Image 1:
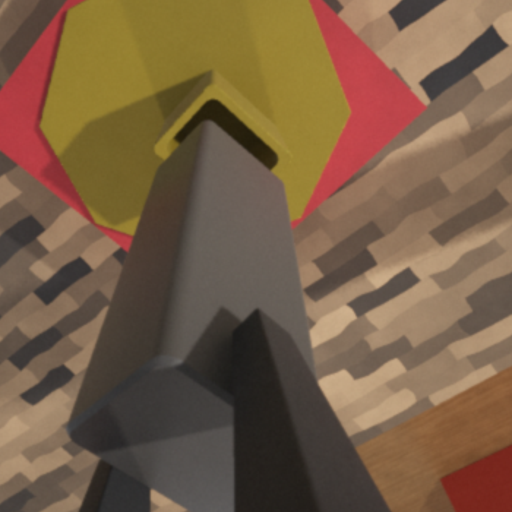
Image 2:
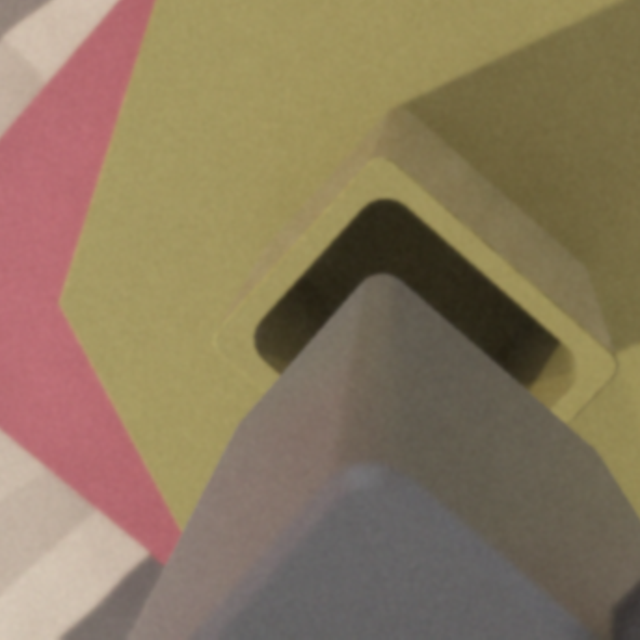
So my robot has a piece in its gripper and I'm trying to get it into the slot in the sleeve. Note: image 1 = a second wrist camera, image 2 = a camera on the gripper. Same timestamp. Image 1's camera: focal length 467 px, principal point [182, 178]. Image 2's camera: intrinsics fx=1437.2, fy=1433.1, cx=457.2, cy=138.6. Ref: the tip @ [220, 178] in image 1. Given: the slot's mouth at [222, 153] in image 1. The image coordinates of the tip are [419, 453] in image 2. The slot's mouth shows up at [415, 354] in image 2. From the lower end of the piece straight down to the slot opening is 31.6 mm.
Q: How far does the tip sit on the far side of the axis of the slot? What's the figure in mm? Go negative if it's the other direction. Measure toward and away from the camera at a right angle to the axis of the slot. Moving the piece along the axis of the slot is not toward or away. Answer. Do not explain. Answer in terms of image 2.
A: 1.0
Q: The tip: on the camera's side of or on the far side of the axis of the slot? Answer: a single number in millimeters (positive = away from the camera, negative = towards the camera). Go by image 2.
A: 1.0
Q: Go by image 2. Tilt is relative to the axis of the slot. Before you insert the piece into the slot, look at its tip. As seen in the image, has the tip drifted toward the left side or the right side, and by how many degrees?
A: The left side, 2 degrees
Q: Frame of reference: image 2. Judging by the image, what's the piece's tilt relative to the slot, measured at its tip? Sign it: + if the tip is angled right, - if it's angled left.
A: -2°
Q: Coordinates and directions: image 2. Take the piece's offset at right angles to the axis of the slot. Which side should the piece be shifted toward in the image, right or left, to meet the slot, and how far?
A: Left, 1.5 mm
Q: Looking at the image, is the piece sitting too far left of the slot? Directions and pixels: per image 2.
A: No
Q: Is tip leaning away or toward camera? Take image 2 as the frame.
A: away
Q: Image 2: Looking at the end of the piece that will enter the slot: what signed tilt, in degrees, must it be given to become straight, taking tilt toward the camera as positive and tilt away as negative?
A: 9°
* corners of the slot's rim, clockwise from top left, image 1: [212, 94], [283, 158], [231, 208], [162, 148]
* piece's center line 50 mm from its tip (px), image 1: [211, 283]
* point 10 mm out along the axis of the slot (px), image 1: [222, 161]
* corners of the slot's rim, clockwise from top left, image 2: [382, 185], [590, 367], [447, 517], [240, 341]
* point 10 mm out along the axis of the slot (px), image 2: [413, 378]
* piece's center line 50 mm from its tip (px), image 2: [432, 607]
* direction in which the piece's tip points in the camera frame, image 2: [-0.05, -0.01, 1.00]
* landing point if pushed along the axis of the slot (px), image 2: [426, 363]
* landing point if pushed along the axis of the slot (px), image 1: [218, 150]
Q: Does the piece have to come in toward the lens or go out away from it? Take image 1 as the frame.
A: out
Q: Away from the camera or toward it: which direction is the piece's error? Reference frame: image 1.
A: Toward the camera.
